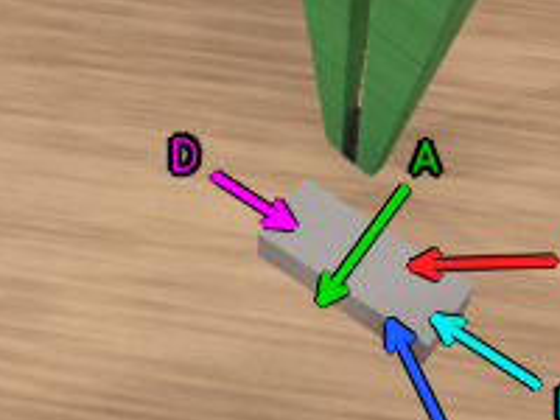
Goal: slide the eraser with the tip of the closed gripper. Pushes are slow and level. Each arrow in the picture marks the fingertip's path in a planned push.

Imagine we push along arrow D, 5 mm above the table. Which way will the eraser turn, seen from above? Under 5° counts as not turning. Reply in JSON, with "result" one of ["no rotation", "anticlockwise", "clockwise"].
{"result": "no rotation"}
